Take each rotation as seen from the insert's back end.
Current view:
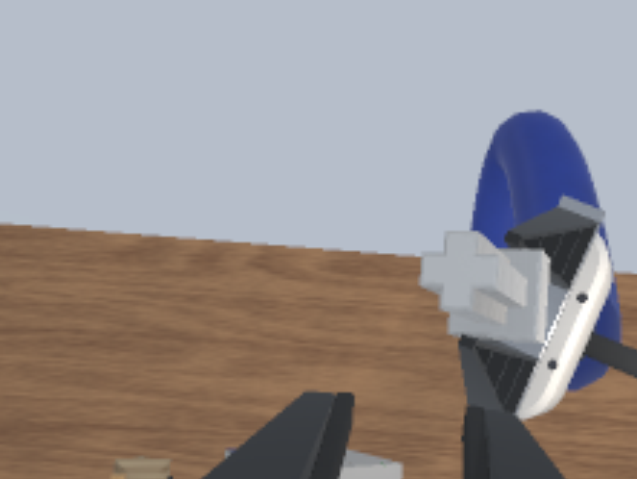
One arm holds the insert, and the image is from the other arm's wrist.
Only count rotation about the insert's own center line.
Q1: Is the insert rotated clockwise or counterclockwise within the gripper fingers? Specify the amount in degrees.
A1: 20° clockwise
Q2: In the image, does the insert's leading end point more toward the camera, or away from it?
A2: toward
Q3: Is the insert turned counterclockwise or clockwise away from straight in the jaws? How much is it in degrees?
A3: 20° clockwise
